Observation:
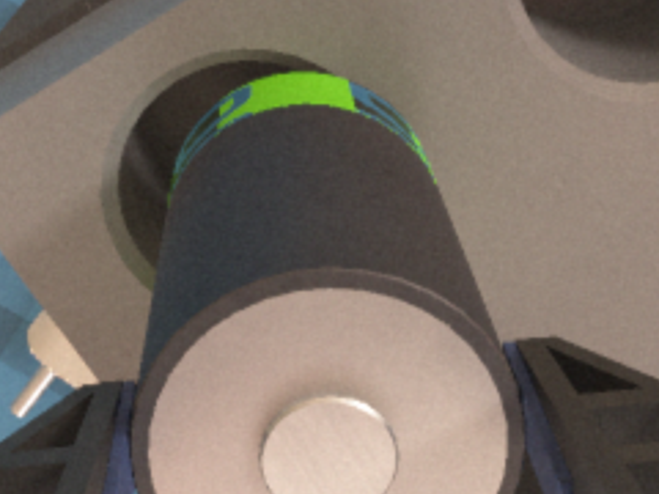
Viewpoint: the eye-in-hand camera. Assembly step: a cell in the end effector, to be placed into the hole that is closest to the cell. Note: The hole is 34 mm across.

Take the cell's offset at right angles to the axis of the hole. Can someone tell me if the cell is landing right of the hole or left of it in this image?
It's landing right of it.
